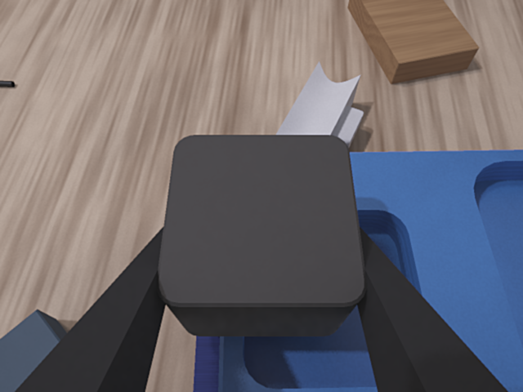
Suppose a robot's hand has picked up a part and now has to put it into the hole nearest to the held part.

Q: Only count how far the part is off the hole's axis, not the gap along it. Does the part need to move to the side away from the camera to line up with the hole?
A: No

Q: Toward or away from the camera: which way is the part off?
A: Away from the camera

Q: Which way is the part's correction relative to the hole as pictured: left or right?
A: Right
